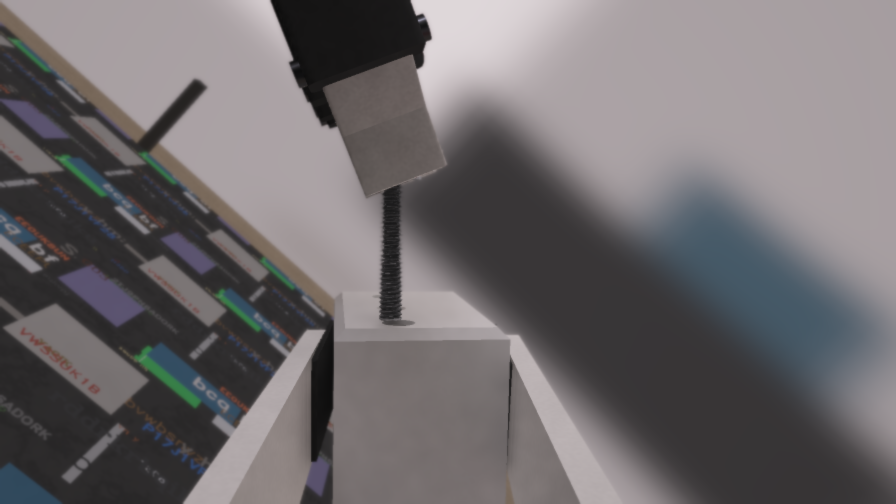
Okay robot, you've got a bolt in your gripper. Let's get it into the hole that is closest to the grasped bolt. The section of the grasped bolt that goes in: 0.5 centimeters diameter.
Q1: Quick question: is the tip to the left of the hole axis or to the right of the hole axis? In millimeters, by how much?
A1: left, 1.7 mm
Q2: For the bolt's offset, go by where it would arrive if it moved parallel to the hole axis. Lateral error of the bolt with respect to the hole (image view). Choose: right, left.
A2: Left
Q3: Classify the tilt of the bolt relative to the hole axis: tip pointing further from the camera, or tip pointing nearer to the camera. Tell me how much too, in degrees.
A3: nearer, 1 deg
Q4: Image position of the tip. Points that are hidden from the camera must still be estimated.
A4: (390, 319)
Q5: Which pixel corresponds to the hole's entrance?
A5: (398, 322)
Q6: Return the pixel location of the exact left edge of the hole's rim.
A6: (385, 322)
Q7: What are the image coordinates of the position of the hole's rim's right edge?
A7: (411, 322)
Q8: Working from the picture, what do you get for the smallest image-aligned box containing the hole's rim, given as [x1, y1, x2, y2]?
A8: [385, 320, 411, 325]
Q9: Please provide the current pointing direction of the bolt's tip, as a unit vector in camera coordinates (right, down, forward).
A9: [-0.02, 1.00, 0.06]
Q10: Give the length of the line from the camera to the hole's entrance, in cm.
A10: 13.9 cm
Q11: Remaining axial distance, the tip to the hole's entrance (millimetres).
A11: 0.2 mm
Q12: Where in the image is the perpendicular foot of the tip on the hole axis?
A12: (398, 321)
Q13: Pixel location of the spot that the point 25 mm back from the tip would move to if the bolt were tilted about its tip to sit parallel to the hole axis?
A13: (392, 198)
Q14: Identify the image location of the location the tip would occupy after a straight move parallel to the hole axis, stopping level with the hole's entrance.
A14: (390, 320)
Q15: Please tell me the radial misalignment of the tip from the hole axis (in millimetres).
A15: 3.3 mm
